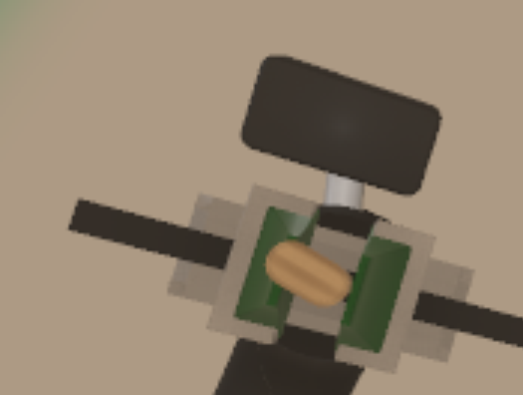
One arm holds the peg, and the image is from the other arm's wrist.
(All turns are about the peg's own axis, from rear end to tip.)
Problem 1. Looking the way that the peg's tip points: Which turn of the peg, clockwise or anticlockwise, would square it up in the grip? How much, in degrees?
17 deg clockwise
